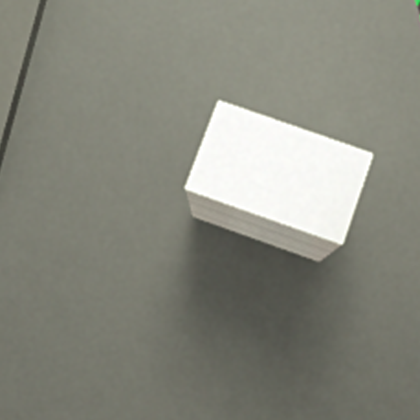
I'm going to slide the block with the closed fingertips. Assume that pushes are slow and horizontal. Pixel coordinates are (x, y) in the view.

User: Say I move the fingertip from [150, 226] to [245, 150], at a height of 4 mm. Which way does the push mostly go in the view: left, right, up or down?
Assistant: right

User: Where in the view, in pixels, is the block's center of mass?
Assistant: [273, 188]

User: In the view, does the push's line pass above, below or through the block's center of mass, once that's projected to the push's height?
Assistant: Above it

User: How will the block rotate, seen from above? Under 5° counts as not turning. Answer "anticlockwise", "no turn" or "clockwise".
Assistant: clockwise
